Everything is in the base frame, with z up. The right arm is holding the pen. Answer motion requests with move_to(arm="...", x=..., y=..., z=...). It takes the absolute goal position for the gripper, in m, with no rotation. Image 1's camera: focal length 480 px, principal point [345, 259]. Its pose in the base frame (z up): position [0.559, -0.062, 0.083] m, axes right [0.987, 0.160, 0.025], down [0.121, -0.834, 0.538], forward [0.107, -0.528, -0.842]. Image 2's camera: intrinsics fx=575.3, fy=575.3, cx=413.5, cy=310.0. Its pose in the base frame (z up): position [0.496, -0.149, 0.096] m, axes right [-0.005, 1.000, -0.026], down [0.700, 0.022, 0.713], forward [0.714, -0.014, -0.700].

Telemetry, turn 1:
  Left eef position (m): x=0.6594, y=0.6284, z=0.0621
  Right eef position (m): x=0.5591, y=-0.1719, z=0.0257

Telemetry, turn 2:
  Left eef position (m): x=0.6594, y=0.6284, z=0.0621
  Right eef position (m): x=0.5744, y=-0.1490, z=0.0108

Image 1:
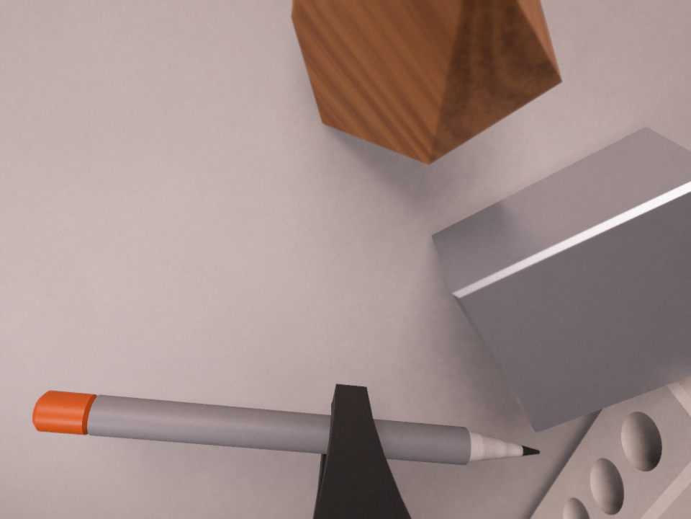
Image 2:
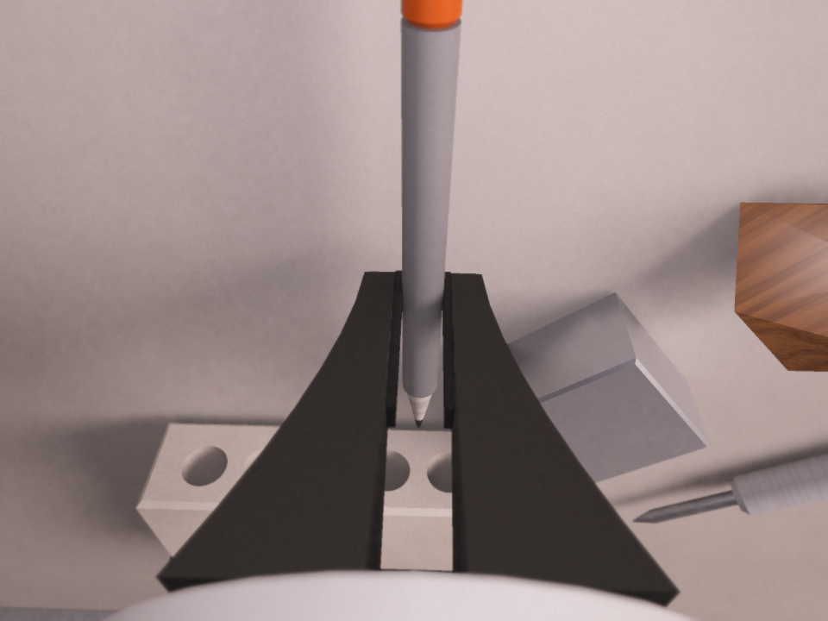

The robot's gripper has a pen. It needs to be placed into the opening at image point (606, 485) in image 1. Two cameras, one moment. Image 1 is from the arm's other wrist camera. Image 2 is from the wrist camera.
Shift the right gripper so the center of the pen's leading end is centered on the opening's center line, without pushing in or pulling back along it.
move_to(arm="right", x=0.5744, y=-0.1572, z=0.0124)

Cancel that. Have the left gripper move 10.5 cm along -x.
move_to(arm="left", x=0.5544, y=0.6284, z=0.0621)
